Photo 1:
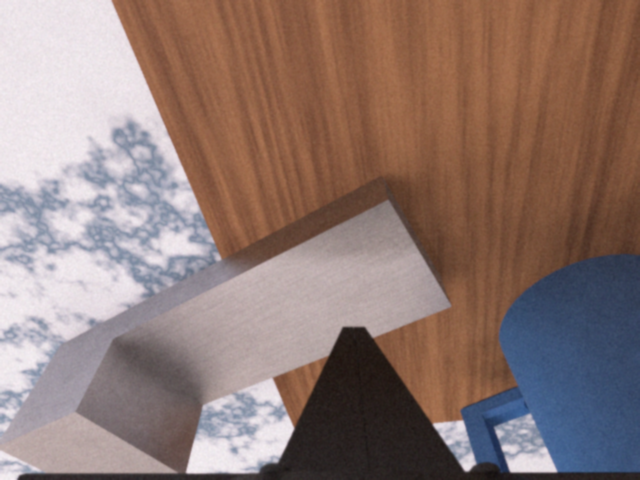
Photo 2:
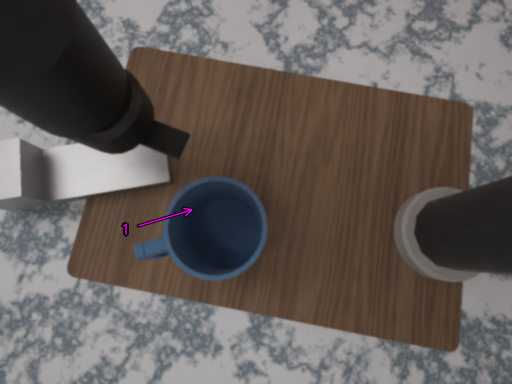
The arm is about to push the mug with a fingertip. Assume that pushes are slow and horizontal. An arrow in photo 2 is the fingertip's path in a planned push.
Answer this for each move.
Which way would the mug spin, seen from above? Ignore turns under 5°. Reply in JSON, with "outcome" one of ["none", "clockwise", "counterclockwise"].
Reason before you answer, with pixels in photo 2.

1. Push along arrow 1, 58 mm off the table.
Center of mass: (215, 233)
Path: (138, 225) to (191, 209)
Looking along the push, its line passes 22 mm left of the center of mass.
Pushing on the left turns it clockwise.
Answer: {"outcome": "clockwise"}
